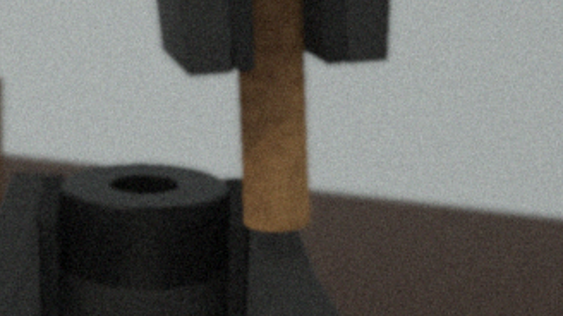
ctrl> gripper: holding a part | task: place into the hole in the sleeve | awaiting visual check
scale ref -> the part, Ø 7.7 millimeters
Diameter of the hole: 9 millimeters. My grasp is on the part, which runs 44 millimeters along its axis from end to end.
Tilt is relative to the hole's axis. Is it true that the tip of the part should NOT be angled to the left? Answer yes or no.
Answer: no
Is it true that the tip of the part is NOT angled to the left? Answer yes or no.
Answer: yes
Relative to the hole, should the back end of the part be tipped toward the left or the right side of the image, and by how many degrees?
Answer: Toward the right side, 4 degrees
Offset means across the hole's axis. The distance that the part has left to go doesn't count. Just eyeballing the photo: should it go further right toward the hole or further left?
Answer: It should go further left.
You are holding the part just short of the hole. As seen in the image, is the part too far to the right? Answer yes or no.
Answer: Yes
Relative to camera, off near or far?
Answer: Near
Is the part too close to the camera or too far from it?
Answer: Too close
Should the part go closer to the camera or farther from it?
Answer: Farther
